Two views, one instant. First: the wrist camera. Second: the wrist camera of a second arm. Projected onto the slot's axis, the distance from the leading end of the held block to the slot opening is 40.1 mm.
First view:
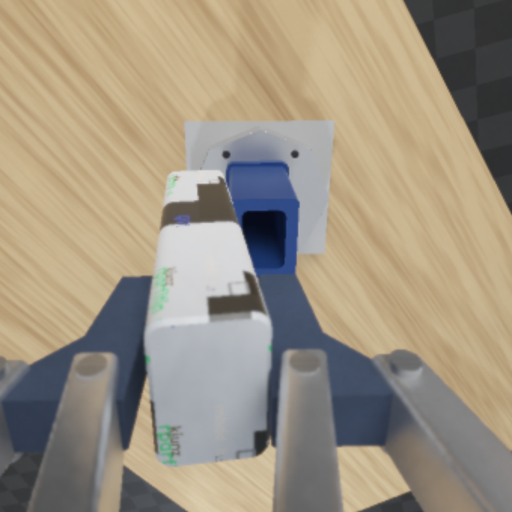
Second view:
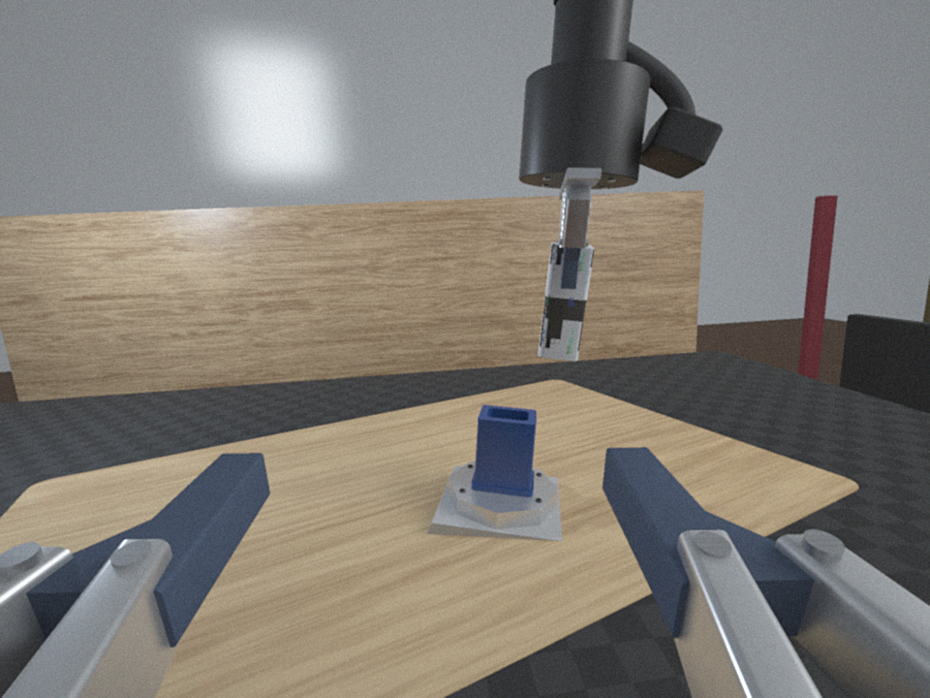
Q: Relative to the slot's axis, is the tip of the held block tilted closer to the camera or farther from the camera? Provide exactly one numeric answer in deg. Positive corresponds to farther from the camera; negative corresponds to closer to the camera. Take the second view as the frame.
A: 6

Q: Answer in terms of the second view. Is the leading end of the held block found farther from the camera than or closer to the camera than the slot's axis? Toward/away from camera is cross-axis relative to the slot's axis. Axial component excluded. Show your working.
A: The second view: tip at [557, 355], slot at [508, 414]
The first view: tip at [197, 210], slot at [263, 240]
Let g be the gap along the axis, d the offset away from the second view's camera, and s the offset to the right in the second view
s ≈ 32.0 mm
In the second view it looks 46.2 mm out along the axis: 0.94 g + 0.34 d - 0.02 s = 46.2
In the first view it looks -20.7 mm across the axis (right is positive): -0.99 d + 0.17 s = -20.7
Solving: g = 40.3 mm, d = 26.4 mm
Answer: farther
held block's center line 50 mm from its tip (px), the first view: [203, 289]
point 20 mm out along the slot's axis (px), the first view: [267, 262]
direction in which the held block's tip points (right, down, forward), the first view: [-0.12, -0.30, 0.95]
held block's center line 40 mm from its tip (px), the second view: [564, 303]
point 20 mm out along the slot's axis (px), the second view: [510, 387]
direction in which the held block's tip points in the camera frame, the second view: [-0.06, 0.95, 0.32]
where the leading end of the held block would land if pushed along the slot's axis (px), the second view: [552, 406]
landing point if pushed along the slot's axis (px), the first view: [204, 173]
